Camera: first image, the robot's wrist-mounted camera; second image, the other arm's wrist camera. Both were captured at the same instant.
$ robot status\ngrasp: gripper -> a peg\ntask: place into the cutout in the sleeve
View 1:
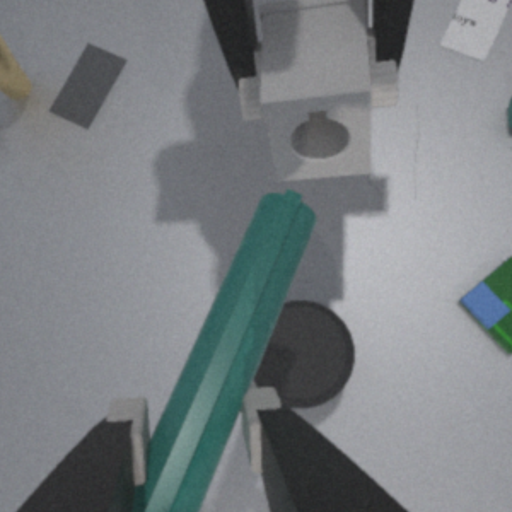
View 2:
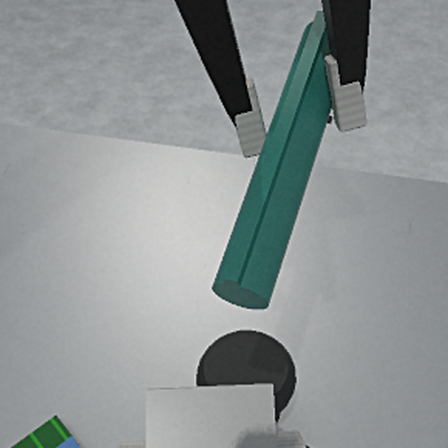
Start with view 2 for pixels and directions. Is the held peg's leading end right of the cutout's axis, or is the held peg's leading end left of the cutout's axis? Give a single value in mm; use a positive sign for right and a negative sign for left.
9.9

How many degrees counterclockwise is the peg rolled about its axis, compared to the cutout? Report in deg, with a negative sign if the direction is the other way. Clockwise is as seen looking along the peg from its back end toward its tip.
-18

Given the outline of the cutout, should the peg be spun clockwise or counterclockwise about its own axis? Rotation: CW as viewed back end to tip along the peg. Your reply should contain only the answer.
Counterclockwise

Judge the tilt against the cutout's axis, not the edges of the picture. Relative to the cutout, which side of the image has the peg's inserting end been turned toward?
Left

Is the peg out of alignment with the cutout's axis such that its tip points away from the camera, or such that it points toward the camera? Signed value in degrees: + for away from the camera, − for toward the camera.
-1

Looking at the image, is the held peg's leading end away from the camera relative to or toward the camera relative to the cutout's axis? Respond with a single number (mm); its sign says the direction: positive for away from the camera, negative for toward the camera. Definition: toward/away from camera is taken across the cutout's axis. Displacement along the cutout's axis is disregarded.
-3.0

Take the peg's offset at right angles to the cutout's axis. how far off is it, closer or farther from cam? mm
closer, 3.0 mm
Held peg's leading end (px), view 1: [287, 212]
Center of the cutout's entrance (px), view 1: [319, 141]
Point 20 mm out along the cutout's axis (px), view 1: [321, 191]
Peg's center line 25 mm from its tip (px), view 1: [256, 283]
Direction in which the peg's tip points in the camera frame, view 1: [0.37, -0.86, 0.36]
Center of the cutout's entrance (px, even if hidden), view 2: [210, 395]
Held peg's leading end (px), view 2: [240, 297]
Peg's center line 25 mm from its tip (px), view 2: [264, 226]
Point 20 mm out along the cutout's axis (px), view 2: [208, 329]
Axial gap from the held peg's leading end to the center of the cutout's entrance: 29.1 mm
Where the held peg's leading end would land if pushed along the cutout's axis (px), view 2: [244, 392]
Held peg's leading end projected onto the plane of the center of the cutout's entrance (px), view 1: [288, 136]

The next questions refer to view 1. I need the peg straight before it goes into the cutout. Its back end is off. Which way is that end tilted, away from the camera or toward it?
Away from the camera.

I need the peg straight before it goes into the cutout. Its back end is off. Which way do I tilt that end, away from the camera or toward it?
Toward the camera.
